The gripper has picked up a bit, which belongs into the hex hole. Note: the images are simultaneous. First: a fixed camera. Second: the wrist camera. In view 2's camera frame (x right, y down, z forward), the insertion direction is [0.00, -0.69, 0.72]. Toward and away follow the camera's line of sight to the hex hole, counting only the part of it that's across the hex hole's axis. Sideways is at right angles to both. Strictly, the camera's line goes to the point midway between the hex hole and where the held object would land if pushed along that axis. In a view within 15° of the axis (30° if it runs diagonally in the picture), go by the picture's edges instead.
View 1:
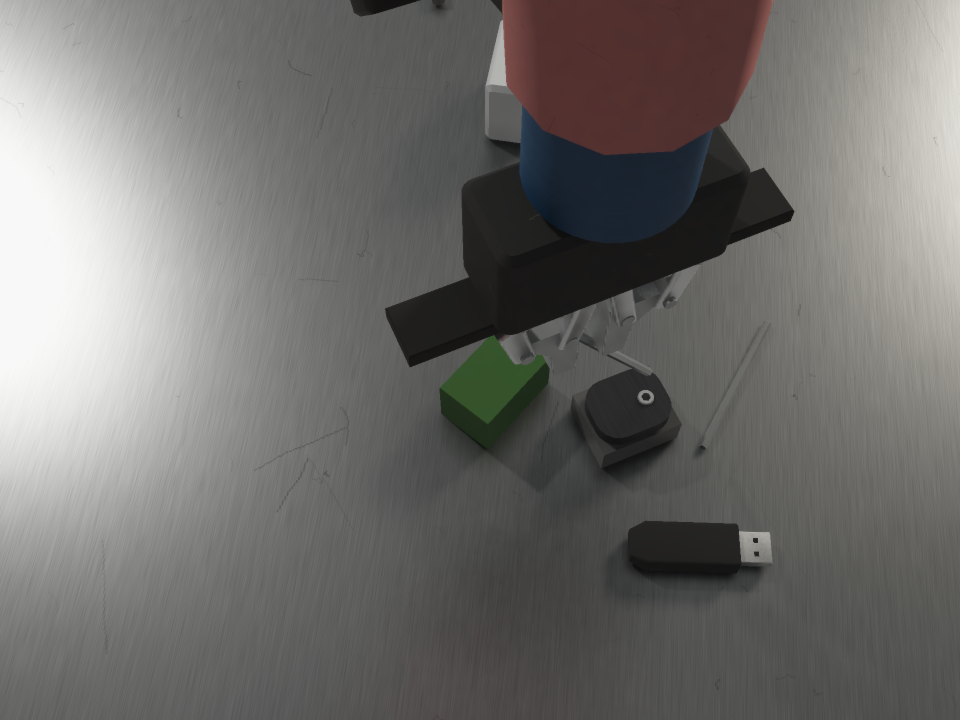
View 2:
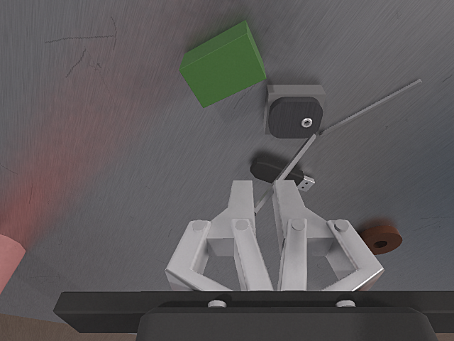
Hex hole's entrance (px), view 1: [646, 396]
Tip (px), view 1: [648, 372]
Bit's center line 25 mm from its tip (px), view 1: [620, 357]
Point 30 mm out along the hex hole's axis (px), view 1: [656, 359]
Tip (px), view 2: [313, 135]
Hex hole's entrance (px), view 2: [306, 123]
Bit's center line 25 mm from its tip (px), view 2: [294, 160]
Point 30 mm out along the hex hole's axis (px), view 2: [318, 155]
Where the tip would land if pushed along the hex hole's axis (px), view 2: [307, 120]
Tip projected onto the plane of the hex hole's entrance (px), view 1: [643, 391]
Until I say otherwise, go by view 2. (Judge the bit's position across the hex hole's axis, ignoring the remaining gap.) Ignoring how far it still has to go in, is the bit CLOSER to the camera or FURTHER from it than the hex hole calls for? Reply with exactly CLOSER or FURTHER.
CLOSER
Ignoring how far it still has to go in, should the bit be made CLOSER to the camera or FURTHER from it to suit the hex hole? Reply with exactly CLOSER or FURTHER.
FURTHER
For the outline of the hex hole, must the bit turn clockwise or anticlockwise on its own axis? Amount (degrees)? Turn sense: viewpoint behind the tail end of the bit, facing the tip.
Can't tell exactly from this view: probably between 16° clockwise and 15° anticlockwise. A closer look or another angle would help.
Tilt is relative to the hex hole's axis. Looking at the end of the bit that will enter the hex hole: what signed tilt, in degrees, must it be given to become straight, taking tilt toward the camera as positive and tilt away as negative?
17°
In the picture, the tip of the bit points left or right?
right
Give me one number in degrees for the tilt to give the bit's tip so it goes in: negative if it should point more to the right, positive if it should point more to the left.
+29°
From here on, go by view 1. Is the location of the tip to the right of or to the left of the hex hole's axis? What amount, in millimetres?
1.6 mm left
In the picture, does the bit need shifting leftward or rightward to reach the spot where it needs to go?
It needs shifting rightward.
